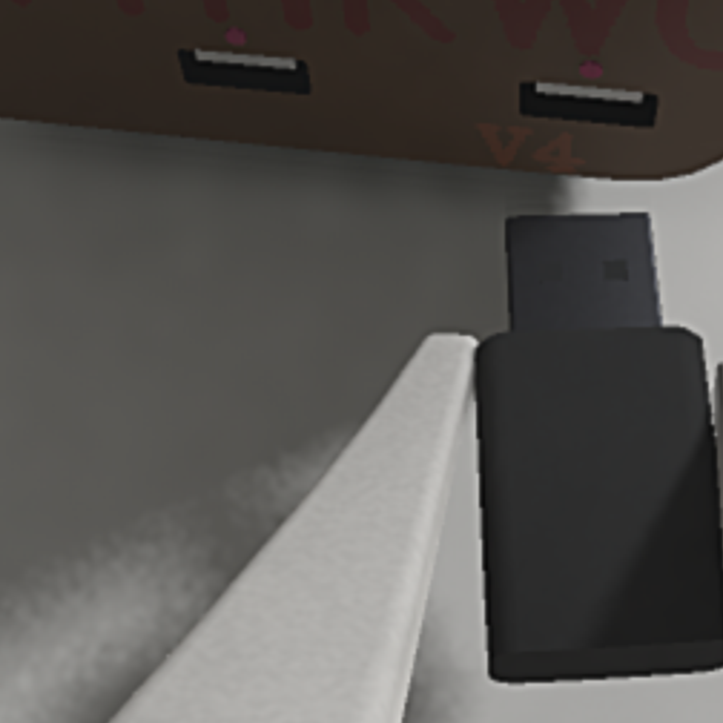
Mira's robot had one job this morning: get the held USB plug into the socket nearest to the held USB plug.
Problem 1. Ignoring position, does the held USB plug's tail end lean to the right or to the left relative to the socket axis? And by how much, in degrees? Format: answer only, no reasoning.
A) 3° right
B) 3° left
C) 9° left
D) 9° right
D
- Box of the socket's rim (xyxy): [518, 80, 659, 128]
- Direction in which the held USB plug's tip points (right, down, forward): [-0.09, -0.80, 0.59]
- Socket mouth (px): (588, 105)
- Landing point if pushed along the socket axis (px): (591, 92)
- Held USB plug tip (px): (576, 227)
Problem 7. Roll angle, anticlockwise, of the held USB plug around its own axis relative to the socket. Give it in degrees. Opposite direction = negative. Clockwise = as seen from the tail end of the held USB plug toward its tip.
0
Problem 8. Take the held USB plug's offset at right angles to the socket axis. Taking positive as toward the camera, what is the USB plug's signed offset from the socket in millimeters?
+2 mm
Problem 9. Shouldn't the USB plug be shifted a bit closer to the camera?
No
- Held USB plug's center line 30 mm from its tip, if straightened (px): (542, 567)
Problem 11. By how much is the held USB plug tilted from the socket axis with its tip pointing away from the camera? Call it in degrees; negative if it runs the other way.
1
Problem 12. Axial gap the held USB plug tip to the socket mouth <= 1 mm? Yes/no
No
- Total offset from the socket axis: 2 mm
